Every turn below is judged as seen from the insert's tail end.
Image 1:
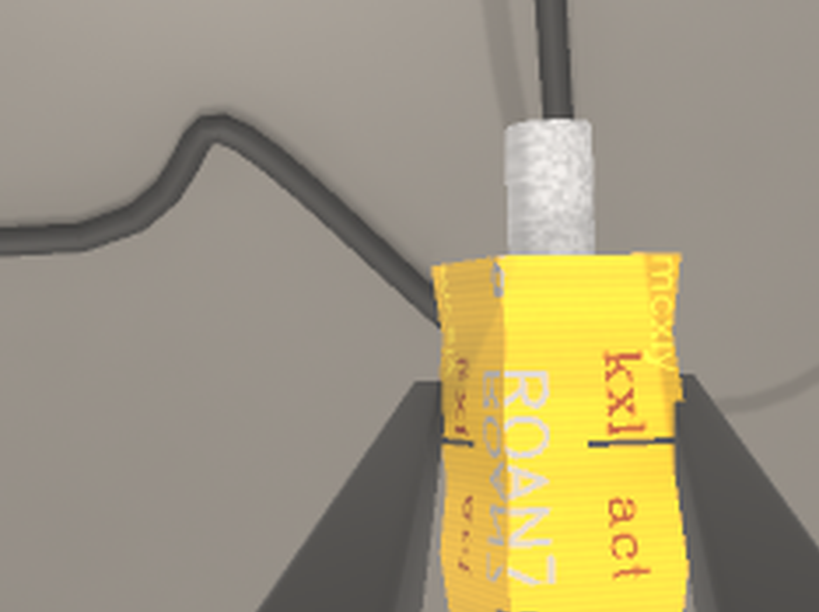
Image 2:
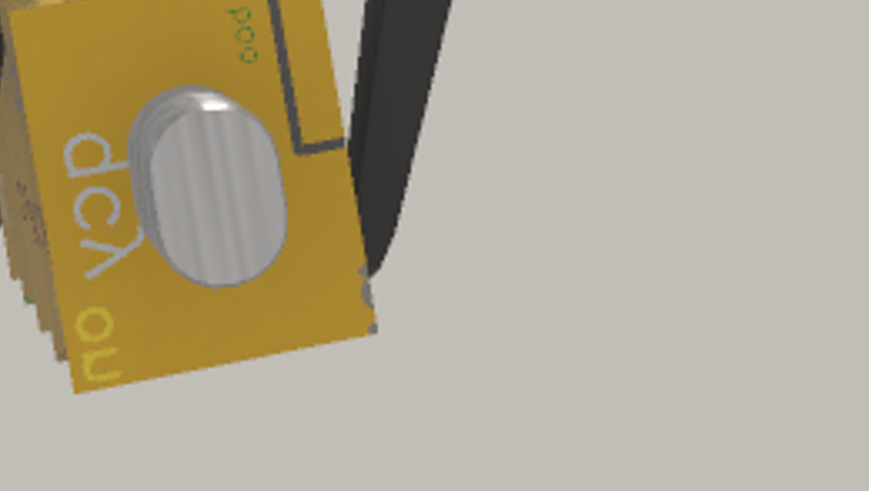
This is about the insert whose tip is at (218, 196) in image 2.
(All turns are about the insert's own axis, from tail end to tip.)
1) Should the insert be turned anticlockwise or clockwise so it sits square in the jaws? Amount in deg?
19° anticlockwise
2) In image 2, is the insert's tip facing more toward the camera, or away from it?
toward
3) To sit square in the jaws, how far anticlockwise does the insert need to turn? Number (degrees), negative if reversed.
19
